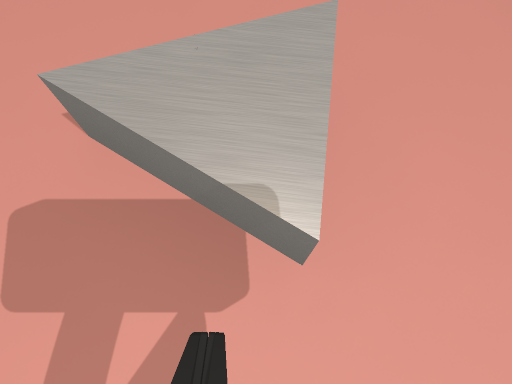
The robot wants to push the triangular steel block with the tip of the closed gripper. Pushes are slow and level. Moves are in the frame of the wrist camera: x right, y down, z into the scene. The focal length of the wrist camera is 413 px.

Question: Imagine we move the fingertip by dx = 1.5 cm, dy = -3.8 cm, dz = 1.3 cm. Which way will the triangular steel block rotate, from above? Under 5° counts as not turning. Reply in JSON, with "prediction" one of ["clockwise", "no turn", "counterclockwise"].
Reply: {"prediction": "counterclockwise"}

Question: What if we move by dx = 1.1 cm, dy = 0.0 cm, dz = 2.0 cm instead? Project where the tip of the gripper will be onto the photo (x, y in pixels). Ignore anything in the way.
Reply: (257, 310)

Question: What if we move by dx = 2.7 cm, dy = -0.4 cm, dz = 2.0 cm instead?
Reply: (320, 295)

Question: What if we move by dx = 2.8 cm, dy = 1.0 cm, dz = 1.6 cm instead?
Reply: (326, 355)
